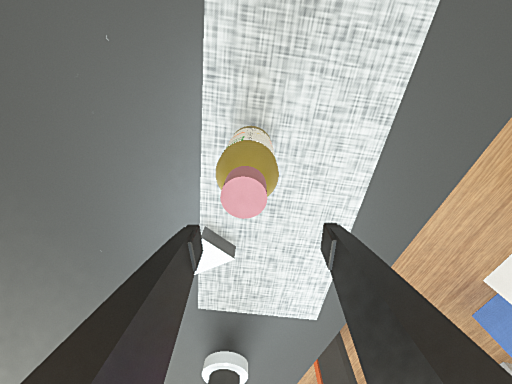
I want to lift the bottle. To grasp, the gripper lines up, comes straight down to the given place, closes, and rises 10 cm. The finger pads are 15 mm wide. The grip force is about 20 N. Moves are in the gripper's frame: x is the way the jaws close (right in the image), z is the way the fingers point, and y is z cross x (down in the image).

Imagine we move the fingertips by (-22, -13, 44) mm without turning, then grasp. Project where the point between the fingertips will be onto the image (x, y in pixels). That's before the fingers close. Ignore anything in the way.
(228, 181)

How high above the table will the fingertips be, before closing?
109 mm

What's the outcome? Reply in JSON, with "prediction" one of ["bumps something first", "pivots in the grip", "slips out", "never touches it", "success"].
{"prediction": "success"}
